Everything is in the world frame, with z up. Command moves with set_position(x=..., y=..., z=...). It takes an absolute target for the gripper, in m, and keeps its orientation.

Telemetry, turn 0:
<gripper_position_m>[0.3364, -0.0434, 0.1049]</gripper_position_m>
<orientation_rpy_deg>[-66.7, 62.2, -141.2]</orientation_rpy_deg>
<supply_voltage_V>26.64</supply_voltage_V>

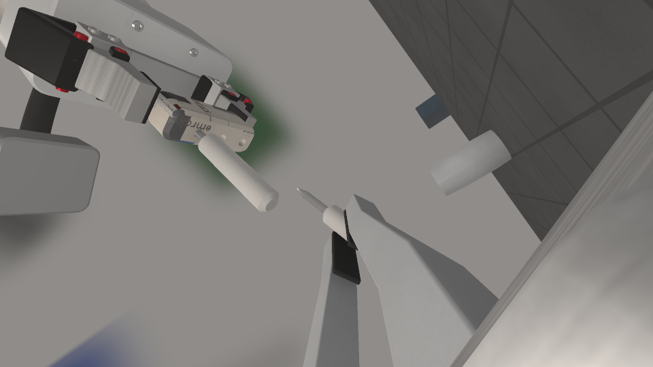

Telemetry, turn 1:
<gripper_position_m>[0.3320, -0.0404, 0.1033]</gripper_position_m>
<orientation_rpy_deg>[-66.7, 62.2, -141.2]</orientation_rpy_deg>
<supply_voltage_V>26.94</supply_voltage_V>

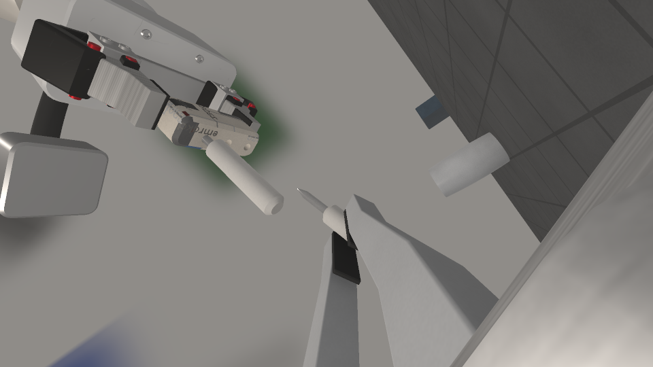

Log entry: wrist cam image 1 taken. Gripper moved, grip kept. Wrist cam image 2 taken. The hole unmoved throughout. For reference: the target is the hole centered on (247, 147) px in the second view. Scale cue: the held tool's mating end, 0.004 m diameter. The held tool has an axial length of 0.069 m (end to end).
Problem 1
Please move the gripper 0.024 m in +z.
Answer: set_position(x=0.3320, y=-0.0404, z=0.1273)
